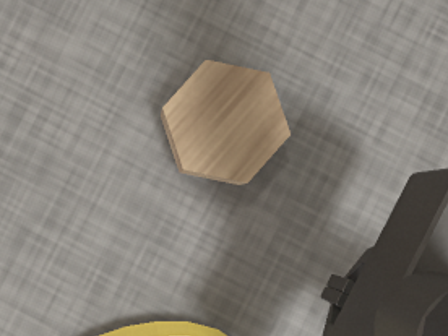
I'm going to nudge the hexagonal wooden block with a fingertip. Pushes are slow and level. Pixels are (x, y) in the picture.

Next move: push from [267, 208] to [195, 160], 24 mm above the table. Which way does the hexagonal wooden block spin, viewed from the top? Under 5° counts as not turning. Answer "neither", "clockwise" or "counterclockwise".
clockwise
